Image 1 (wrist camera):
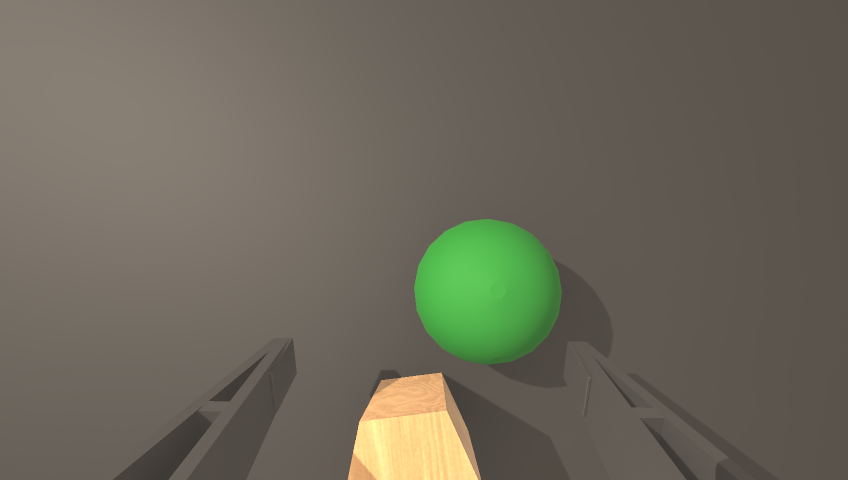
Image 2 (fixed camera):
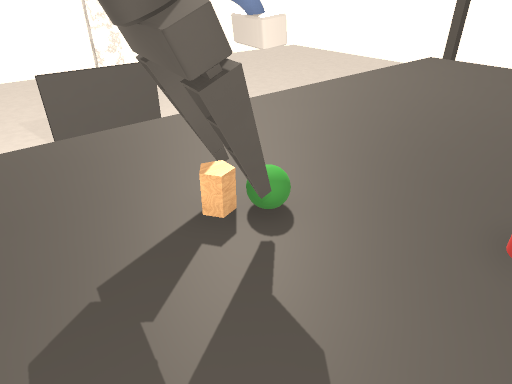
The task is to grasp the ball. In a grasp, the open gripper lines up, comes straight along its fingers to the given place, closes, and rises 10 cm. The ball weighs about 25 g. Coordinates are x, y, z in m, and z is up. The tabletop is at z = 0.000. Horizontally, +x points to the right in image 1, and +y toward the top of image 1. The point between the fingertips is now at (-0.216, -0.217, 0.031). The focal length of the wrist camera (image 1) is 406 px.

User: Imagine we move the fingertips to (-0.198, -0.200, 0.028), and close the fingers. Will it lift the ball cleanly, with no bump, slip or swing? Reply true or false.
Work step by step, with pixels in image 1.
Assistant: Open fingertips: (364, 294) and (623, 296)
Their height above the table: 0.028 m
Way in: clear.
The fingers overlap it by 0.015 m from their tips.
Width at the pads: 0.040 m
Once gripped, the pads press on it about 20° from head-on.
Weight: about 25 g
Center of mass: (486, 290)
The pads can hold that.
Answer: true
